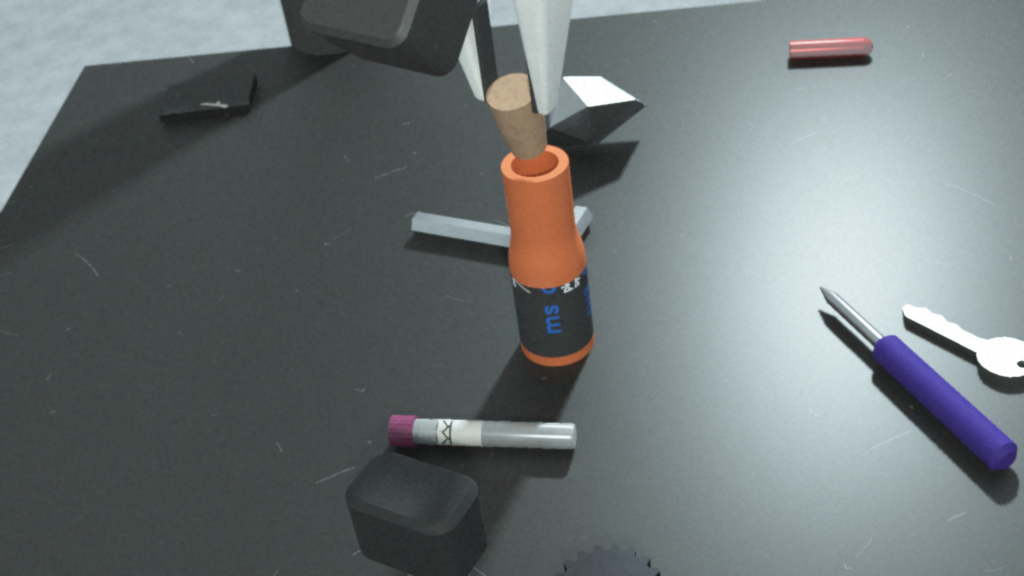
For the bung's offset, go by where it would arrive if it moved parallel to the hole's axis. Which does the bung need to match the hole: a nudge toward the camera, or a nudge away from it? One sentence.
It needs a nudge away from the camera.
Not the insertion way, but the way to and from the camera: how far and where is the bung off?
1.5 mm too close to the camera
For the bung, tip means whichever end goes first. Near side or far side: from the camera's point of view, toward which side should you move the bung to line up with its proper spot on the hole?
Far side
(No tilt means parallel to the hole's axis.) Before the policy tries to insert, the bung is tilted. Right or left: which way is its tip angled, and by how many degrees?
Right, 7 degrees
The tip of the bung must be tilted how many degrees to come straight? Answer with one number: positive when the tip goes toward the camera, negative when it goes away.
+12°
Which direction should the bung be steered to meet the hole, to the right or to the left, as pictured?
It should be steered to the right.
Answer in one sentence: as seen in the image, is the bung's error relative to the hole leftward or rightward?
Its error is leftward.
